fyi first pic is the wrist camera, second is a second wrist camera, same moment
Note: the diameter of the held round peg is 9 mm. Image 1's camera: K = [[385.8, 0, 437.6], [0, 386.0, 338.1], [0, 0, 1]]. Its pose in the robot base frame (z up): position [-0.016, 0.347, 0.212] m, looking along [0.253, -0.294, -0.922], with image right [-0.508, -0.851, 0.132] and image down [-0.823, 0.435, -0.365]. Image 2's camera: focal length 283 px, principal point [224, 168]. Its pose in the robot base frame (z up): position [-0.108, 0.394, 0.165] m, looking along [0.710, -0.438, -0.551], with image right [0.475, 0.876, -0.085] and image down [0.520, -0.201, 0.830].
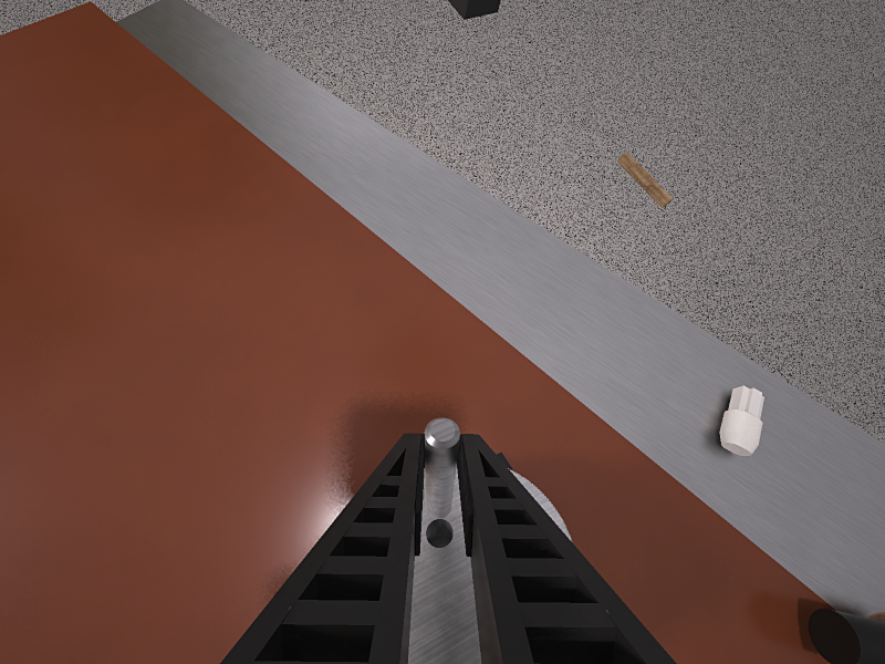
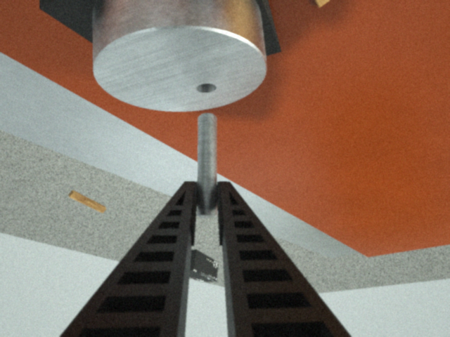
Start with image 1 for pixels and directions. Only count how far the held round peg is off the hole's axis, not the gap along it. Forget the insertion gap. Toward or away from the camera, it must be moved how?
Toward the camera

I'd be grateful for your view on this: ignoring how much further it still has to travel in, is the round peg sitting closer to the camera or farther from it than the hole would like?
farther

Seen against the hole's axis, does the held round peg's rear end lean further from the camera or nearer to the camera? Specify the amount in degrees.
1° nearer

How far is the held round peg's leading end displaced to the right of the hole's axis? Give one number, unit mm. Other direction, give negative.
1.0

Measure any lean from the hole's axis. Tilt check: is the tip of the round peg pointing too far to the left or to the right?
left

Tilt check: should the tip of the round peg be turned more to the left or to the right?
right
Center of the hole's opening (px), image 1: [439, 533]
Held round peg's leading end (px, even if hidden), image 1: [438, 506]
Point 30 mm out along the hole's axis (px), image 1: [433, 496]
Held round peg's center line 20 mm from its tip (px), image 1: [439, 480]
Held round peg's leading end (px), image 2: [207, 115]
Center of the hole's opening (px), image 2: [206, 88]
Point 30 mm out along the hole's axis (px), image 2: [211, 151]
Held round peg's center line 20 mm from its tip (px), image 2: [207, 156]
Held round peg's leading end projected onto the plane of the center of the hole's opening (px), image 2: [205, 92]
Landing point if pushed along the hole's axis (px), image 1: [440, 519]
